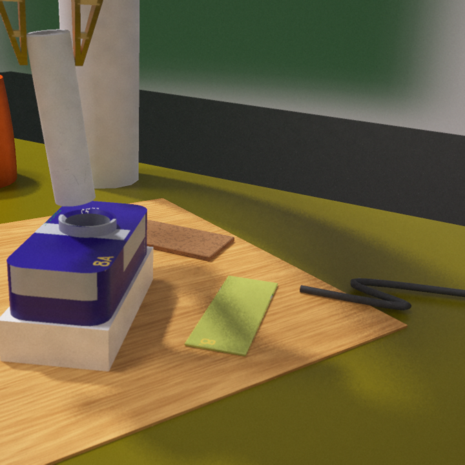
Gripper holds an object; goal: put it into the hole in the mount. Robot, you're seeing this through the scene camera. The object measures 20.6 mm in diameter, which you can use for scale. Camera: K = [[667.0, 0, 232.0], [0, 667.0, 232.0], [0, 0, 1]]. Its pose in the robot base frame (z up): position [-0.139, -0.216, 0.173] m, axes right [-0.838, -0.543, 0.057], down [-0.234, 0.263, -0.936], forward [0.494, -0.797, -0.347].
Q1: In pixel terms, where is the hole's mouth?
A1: [87, 217]

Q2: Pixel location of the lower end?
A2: [75, 199]

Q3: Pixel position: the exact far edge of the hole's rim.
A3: [87, 210]

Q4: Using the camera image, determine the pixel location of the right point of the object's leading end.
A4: [95, 196]

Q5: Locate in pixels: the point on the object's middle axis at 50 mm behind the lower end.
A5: [59, 103]

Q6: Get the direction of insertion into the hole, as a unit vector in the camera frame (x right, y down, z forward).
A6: [-0.06, 0.94, 0.35]

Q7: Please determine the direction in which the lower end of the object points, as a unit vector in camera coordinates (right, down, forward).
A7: [0.06, 0.92, 0.40]

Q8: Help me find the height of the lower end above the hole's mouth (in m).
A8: 0.010 m

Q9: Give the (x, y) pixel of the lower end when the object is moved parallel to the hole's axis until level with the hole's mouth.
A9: [75, 218]

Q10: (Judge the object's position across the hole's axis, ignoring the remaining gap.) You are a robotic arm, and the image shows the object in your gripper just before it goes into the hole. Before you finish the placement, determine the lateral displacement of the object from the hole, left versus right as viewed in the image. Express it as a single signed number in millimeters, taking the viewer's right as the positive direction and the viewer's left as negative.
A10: -6 mm

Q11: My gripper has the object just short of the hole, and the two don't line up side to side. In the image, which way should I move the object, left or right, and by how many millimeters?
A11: Right, 6 mm

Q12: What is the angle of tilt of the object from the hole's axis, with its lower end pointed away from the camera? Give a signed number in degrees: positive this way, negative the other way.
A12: 2

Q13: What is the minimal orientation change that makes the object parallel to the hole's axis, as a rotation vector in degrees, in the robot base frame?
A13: [6, -4, 0]

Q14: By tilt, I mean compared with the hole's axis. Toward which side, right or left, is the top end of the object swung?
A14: left

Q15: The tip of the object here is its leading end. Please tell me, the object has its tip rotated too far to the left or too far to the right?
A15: Too far to the right.

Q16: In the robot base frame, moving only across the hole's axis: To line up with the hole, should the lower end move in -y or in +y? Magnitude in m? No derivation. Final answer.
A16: -y, 0.005 m
